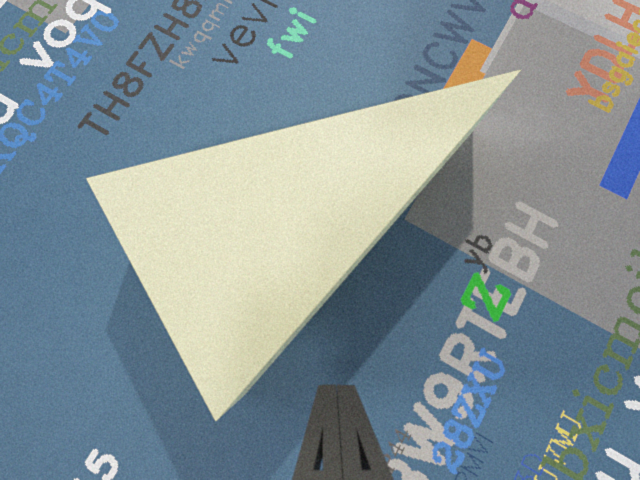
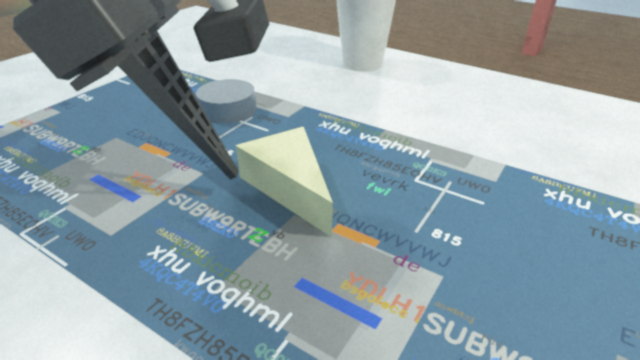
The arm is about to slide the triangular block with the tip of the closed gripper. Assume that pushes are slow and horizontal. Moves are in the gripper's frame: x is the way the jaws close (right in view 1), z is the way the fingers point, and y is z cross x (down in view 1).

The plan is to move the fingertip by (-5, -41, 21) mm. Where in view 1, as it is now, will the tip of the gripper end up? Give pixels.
(317, 212)

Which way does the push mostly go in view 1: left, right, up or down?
up

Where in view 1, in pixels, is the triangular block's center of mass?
(287, 228)

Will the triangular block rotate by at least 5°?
Yes

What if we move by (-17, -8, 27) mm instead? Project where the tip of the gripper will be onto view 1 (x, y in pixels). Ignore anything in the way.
(277, 314)

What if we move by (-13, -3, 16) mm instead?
(285, 348)
